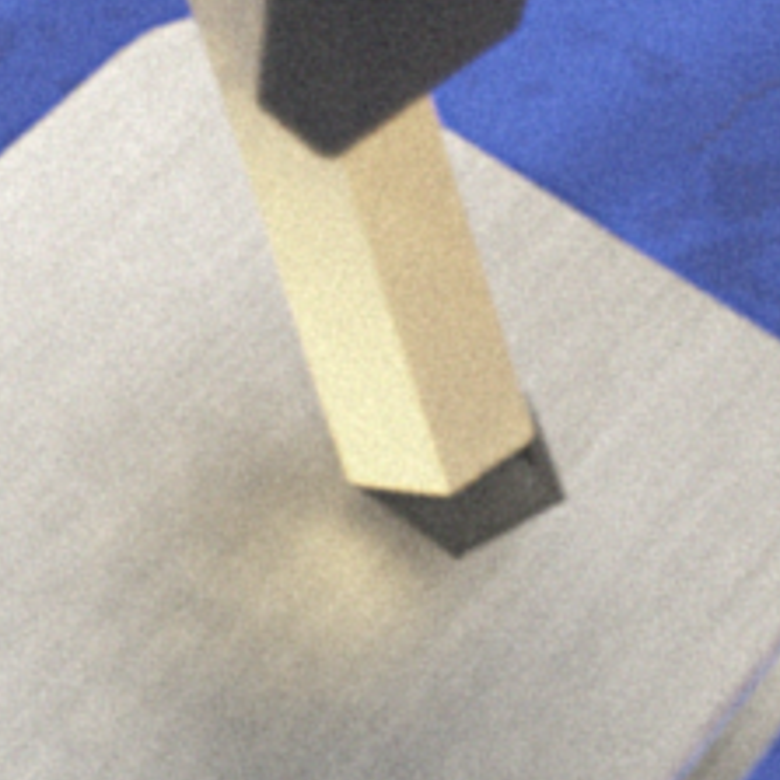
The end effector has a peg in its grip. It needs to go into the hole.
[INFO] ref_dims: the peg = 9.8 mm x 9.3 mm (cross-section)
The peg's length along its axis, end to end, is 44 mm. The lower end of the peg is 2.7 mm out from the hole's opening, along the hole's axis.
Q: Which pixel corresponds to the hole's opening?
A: [458, 460]

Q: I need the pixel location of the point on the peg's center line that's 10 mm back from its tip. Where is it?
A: [388, 285]

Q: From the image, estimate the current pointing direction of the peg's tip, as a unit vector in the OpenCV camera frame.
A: [0.32, 0.89, 0.32]

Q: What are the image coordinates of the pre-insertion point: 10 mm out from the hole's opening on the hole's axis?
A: [474, 358]

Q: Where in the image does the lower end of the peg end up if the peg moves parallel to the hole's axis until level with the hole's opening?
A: [437, 475]

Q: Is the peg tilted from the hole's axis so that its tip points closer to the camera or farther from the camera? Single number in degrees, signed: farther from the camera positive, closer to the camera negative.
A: -26

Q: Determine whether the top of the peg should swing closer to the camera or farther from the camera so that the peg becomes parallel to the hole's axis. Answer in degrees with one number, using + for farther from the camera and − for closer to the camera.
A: -26

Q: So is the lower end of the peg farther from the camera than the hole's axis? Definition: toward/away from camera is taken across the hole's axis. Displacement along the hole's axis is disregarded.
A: no

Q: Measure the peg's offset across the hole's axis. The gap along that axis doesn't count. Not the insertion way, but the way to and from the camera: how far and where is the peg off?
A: 1.2 mm too close to the camera

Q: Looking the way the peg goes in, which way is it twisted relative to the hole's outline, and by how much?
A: Counterclockwise, 9°

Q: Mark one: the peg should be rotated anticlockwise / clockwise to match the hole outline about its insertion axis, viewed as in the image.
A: clockwise

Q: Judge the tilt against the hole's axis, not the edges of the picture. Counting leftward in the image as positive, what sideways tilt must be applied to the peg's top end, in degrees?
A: -23°

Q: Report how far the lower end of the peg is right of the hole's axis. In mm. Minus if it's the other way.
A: -1.0

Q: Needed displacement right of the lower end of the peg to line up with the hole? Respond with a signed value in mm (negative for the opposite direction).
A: 1.0
